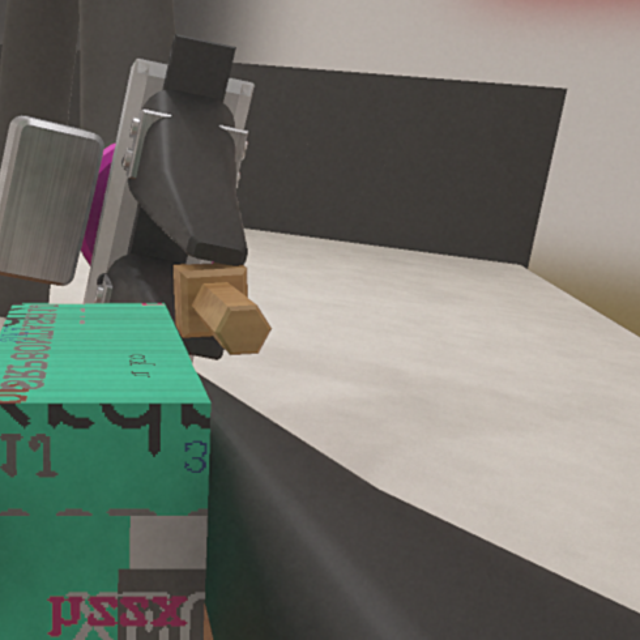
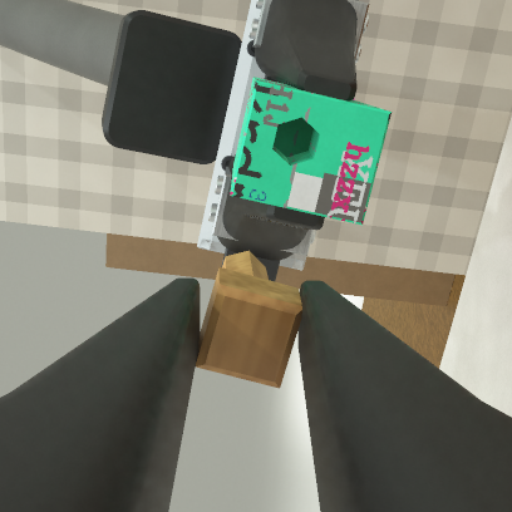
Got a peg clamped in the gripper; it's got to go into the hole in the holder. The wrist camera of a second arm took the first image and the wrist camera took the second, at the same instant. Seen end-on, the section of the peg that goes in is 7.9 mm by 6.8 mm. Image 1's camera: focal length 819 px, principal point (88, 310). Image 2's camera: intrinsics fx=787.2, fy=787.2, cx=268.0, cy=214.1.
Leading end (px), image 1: (244, 331)
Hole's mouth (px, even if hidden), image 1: (77, 367)
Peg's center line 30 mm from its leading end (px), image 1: (208, 296)
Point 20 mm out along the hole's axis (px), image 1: (79, 332)
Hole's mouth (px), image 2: (296, 141)
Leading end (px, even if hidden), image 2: (242, 272)
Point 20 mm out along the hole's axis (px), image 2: (305, 155)
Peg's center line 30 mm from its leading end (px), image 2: (249, 330)
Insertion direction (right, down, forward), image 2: [-0.03, -0.19, 0.98]
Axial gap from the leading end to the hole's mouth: 3.9 mm
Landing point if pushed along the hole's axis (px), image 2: (242, 266)
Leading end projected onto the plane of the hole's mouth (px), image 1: (249, 337)
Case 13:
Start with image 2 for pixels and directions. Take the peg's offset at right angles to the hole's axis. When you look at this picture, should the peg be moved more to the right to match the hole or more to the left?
right
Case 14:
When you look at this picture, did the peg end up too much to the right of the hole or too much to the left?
left
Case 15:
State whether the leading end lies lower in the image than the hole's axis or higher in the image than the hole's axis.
Lower
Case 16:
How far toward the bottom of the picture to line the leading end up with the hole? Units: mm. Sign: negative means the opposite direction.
-21.1
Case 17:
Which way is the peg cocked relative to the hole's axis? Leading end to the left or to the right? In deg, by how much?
Left, 2 degrees
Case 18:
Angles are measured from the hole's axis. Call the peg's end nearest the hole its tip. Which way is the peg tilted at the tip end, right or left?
Left
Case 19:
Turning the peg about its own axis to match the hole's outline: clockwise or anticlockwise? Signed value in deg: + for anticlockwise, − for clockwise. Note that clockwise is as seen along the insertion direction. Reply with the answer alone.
3
